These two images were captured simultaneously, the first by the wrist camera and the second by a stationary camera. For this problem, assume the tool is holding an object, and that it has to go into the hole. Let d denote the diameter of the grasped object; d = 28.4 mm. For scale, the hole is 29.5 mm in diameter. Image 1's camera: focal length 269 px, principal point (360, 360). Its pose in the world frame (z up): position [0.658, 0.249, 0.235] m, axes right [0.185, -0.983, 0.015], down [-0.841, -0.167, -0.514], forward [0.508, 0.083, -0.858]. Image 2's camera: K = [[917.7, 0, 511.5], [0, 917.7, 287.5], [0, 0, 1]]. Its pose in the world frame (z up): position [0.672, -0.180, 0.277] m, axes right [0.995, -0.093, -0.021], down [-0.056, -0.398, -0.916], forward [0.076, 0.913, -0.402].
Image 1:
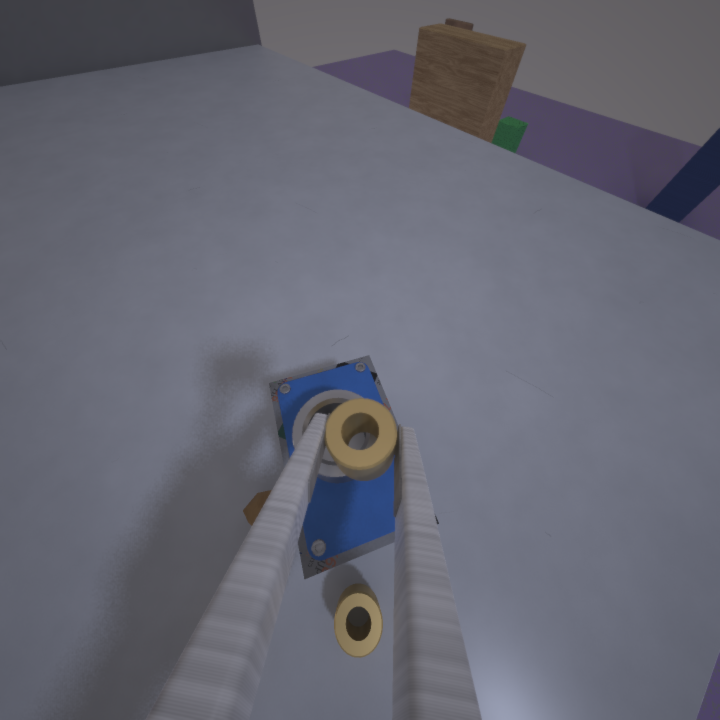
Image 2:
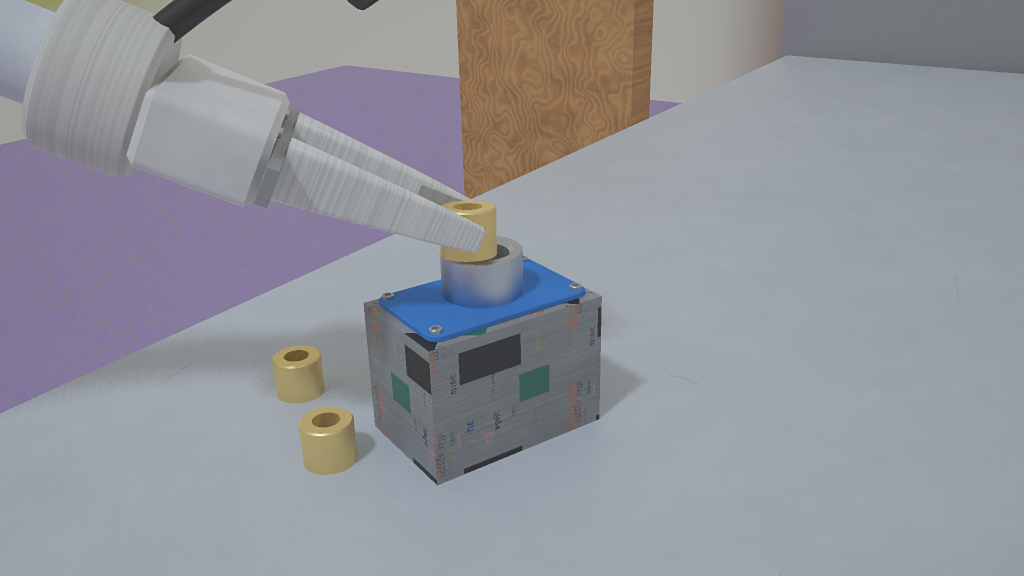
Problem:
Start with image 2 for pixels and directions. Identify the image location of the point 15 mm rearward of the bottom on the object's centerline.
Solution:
(468, 224)
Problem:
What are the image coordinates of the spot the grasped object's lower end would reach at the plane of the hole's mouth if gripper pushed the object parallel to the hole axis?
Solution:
(469, 260)
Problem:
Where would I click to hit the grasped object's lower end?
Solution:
(468, 253)
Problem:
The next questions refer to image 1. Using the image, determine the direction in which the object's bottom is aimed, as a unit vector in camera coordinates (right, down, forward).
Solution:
[0.07, 0.55, 0.83]
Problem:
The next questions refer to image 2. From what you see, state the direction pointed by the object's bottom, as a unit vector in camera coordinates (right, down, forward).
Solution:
[0.01, 0.95, 0.31]
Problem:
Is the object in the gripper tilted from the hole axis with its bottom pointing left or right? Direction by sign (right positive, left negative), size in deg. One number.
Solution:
-1
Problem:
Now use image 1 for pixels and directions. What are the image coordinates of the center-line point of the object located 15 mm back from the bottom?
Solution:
(361, 437)
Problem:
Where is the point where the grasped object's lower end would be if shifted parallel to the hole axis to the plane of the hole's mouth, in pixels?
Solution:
(363, 449)
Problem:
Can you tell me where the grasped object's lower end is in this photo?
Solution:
(363, 447)
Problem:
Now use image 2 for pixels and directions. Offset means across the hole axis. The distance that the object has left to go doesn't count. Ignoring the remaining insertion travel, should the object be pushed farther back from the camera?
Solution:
Yes.
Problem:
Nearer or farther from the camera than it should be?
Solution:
nearer
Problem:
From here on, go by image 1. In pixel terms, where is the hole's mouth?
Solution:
(336, 429)
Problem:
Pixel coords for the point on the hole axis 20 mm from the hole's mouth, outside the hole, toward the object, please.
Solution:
(333, 415)
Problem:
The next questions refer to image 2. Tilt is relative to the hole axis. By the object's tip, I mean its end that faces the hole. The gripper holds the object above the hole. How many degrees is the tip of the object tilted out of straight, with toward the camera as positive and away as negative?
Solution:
+5°
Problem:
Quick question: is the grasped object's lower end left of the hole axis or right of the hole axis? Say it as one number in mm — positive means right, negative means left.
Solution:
-6.4
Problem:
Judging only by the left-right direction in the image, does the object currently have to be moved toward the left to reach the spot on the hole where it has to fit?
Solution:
No
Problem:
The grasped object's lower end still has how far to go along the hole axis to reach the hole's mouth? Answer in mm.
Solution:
3.8 mm
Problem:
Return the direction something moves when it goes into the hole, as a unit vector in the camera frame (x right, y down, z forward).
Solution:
[0.02, 0.92, 0.40]
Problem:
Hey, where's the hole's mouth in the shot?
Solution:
(481, 249)
